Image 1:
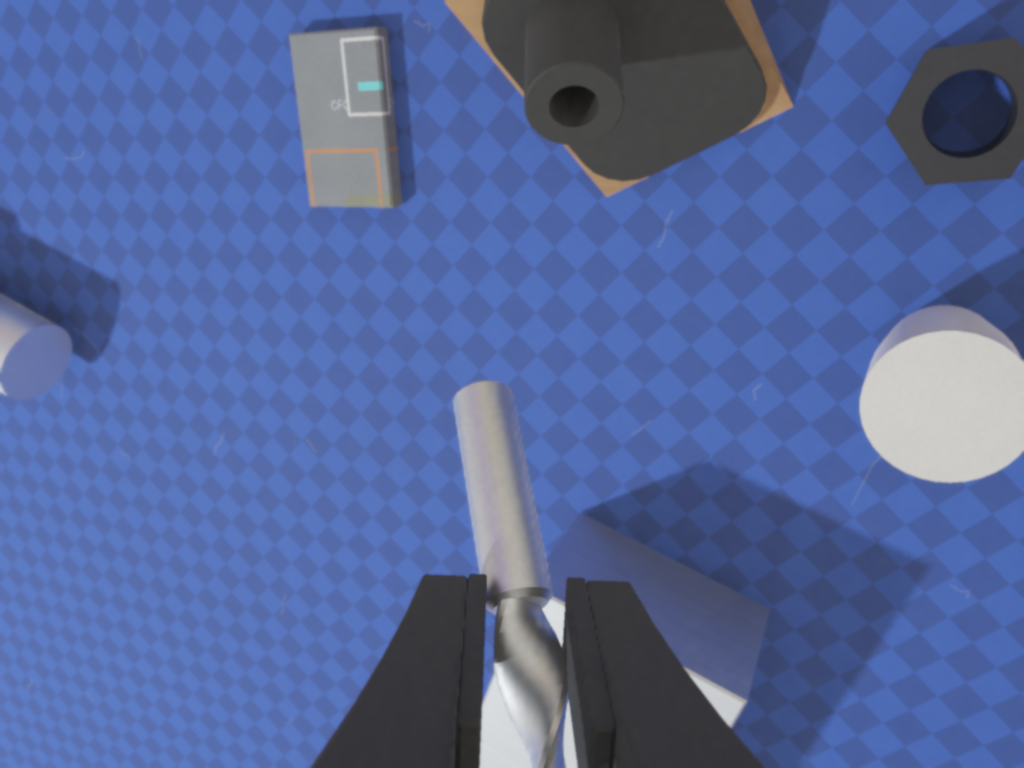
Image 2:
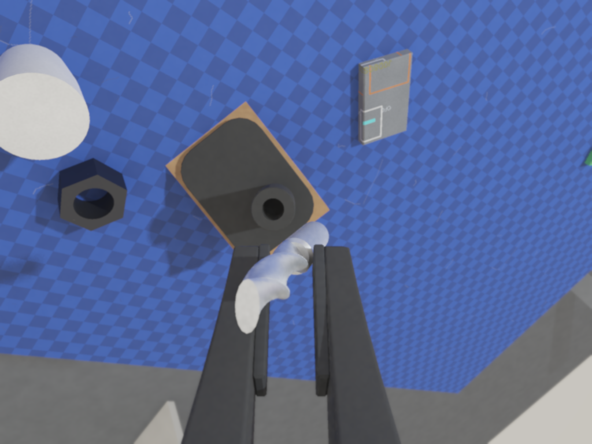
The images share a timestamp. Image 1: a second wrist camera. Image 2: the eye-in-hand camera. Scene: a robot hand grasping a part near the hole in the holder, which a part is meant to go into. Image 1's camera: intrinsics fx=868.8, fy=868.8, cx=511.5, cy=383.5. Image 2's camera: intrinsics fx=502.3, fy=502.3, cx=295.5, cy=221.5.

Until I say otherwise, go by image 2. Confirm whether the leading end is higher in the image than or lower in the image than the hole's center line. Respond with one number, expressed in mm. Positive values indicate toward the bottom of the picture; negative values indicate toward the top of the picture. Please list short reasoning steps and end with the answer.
Leading end at (314, 235), hole at (273, 209)
Gap along the axis ≈ 64.9 mm
Pushed straight in, it lands at (307, 210)
Its miss has a component of 0.7 px toward the bottom of the picture
Scale that way ≈ 2.38 px/mm
Offset = 0.7 / 2.38 = 0.3 mm
So: 0.3
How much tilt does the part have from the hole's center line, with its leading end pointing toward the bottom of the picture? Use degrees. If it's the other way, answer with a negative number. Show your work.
Leading end at (314, 235)
50 mm back along its center line: (276, 275)
If it were straight, that would be at (325, 279)
The difference has a component of 2.4 px toward the top of the picture
At about 5.1 px/mm, that's 2.4 / 5.1 = 0.5 mm
Its back end leans asin(0.5 / 50) = 1° that way, so its leading end points toward the bottom of the picture
So: 1
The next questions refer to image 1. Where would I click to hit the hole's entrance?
(574, 106)
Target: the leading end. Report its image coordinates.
(482, 393)
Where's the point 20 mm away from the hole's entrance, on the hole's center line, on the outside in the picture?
(576, 181)
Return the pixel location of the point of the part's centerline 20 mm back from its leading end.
(505, 521)
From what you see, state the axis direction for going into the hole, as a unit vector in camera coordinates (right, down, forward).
[0.02, -0.82, 0.57]
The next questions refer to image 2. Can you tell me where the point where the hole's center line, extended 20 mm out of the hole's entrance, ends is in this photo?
(271, 215)
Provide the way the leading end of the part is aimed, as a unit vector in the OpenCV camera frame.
[0.18, -0.13, 0.98]
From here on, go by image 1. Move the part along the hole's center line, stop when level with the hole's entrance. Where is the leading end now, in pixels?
(496, 101)
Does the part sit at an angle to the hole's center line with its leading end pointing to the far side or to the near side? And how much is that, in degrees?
1 degree to the near side
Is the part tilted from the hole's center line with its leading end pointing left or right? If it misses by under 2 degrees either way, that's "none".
left
